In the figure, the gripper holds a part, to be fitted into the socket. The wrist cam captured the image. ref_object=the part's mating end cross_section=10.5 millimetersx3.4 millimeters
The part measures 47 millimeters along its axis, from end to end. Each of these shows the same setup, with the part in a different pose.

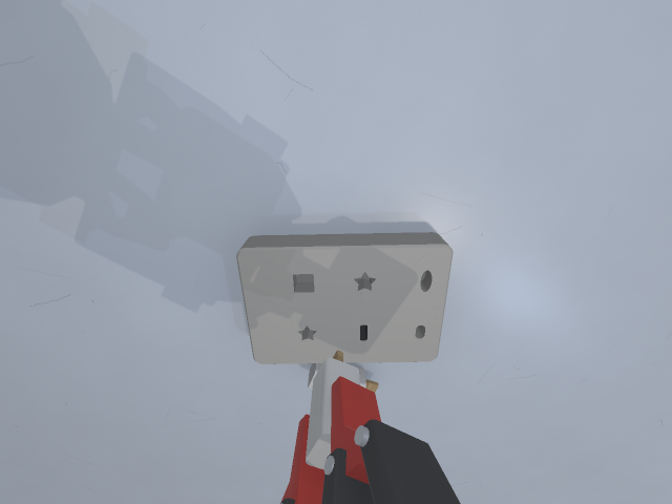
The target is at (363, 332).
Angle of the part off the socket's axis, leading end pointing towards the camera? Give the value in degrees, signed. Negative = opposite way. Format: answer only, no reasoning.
-2
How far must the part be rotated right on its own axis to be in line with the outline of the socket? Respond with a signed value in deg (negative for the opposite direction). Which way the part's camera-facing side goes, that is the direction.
-26
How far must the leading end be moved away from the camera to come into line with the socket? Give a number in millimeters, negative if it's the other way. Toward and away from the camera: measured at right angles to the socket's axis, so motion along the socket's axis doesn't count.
10
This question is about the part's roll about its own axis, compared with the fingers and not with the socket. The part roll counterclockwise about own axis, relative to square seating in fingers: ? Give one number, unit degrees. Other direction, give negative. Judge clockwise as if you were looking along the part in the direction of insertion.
8
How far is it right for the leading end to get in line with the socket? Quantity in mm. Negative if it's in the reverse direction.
16
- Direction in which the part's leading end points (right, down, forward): [0.00, -0.37, 0.93]
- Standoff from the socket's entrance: 30 mm

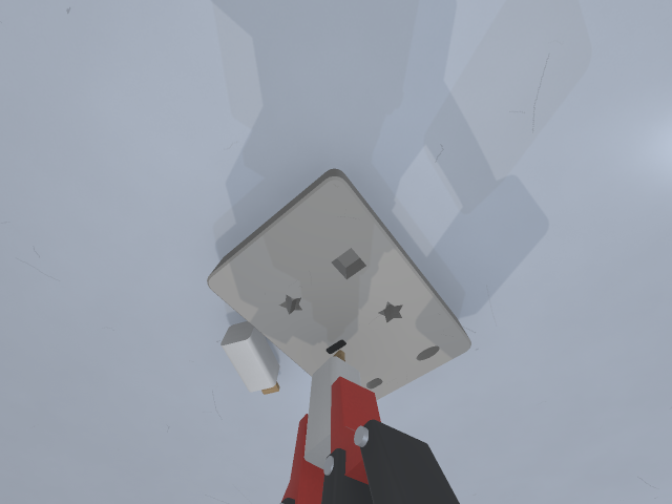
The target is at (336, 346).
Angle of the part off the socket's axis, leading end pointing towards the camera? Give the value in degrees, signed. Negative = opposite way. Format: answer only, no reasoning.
-2
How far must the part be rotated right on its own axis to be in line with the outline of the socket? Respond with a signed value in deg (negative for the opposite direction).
12
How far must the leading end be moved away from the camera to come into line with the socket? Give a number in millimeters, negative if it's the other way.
0
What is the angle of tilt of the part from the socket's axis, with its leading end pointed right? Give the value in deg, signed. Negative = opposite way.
0
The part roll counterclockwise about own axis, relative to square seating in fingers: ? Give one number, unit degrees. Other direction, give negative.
-6
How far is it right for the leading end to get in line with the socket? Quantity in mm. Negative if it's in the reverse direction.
0
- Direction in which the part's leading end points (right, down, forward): [0.00, -0.39, 0.92]
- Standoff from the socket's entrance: 7 mm

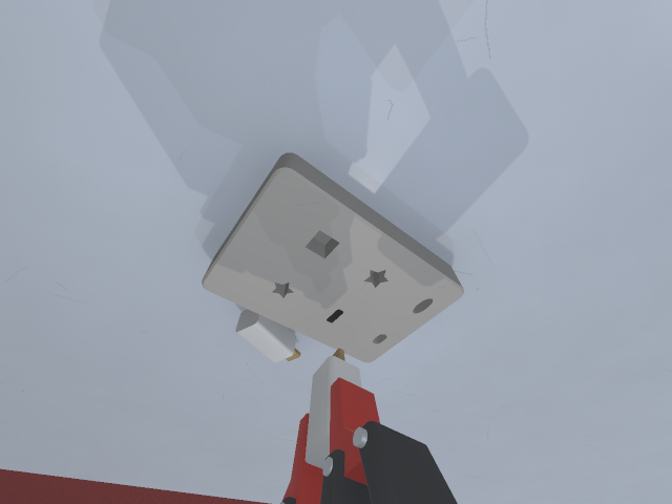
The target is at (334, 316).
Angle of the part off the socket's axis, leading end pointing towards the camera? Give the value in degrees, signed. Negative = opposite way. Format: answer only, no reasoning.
-11
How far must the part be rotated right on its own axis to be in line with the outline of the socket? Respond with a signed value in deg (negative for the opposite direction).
5
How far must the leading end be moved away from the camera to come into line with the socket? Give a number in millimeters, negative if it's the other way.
-2
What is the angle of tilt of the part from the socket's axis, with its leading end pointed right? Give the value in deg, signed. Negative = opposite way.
1
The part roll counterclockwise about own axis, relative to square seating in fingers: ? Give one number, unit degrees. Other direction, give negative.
0
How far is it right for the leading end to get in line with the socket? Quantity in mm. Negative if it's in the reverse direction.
0
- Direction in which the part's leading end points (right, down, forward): [0.00, -0.41, 0.91]
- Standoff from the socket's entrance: 24 mm

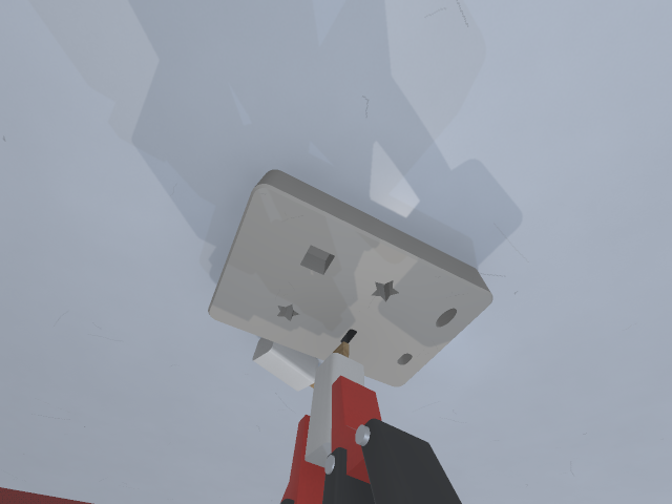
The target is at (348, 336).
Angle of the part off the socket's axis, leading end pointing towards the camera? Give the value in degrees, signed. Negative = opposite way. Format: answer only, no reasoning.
0
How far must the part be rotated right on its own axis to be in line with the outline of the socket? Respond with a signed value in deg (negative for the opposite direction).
-6
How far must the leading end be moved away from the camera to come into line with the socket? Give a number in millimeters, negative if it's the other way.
1
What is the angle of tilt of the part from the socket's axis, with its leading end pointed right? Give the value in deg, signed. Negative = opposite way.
0
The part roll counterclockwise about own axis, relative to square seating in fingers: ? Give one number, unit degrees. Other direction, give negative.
0
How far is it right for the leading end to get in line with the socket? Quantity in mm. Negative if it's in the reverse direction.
4
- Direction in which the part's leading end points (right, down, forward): [0.05, -0.53, 0.85]
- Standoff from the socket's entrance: 8 mm

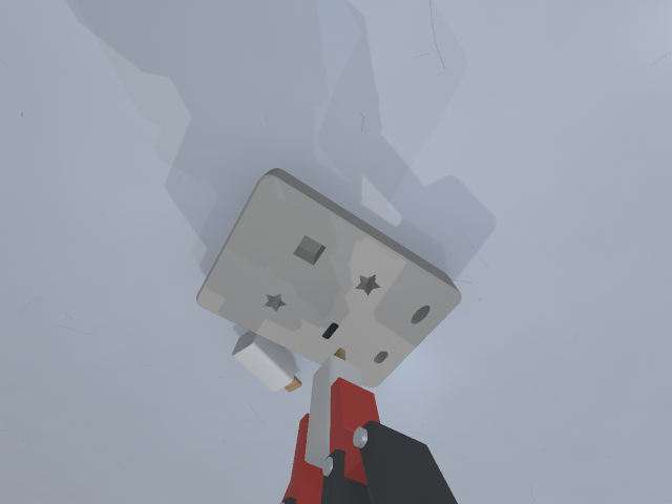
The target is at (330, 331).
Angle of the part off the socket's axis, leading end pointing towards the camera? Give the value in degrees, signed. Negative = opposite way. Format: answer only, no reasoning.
0
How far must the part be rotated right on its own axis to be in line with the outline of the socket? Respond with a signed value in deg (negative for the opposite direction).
0
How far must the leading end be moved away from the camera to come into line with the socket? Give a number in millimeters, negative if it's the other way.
-2
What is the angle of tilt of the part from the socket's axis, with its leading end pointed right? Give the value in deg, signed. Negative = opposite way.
1
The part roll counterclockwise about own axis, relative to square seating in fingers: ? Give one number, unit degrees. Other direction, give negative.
0
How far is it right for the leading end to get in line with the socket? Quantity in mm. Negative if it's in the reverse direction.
-3
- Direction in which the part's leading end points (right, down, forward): [0.01, -0.42, 0.91]
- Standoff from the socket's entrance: 16 mm

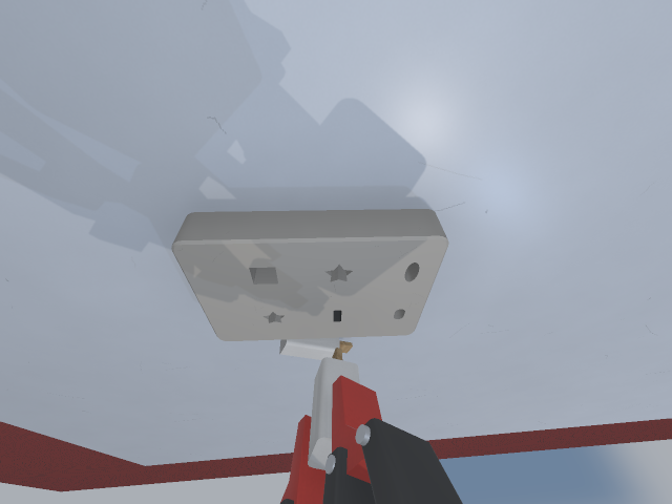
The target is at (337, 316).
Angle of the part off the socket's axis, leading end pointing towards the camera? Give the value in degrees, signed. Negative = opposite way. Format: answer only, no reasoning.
-21
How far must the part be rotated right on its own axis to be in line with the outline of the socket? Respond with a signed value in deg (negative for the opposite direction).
-16
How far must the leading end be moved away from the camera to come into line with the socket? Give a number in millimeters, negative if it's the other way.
-2
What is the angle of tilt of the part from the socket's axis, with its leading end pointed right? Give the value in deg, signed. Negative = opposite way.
2
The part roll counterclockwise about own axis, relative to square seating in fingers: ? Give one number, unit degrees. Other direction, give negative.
16
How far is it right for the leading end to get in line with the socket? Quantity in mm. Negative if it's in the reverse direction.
2
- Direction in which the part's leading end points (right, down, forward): [0.00, -0.41, 0.91]
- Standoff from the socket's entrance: 21 mm

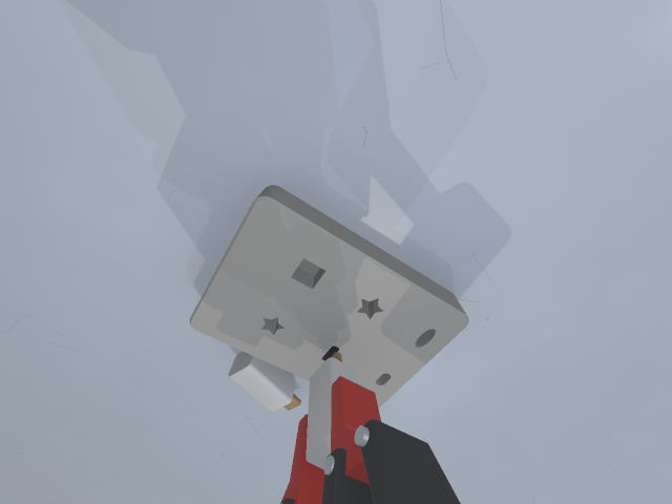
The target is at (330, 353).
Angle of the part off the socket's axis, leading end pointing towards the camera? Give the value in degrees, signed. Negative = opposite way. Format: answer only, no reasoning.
-5
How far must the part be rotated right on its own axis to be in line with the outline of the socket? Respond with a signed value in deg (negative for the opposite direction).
-6
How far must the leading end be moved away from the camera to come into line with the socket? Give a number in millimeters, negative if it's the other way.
2
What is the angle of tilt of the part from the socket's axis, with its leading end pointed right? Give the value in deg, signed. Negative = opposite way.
-3
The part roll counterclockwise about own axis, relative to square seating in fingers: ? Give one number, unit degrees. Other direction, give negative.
-6
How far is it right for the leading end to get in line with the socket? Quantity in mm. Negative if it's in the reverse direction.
-1
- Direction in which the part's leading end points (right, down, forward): [-0.05, -0.36, 0.93]
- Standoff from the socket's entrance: 5 mm

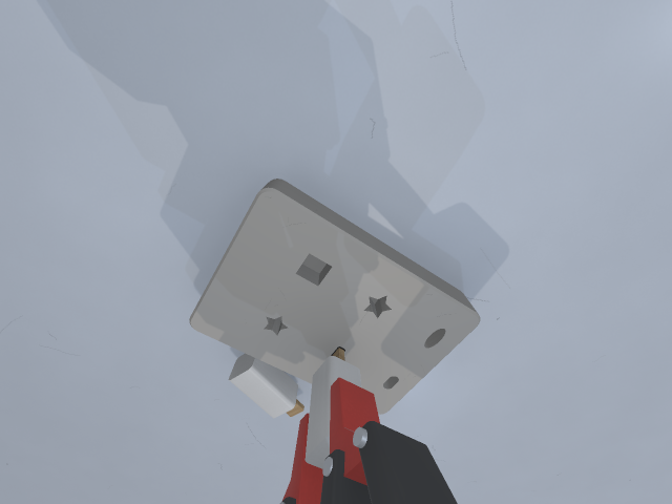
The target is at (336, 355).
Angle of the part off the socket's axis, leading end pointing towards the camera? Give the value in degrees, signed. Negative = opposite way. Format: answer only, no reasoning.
0
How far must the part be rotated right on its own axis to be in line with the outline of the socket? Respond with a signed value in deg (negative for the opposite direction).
0
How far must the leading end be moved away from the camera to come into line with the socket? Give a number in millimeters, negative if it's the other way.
0
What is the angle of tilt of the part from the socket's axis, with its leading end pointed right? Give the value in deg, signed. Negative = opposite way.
0
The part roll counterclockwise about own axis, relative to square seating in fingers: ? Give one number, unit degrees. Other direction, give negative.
0
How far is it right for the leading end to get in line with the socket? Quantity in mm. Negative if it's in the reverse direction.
0
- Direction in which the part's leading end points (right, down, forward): [0.00, -0.41, 0.91]
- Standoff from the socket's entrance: 0 mm
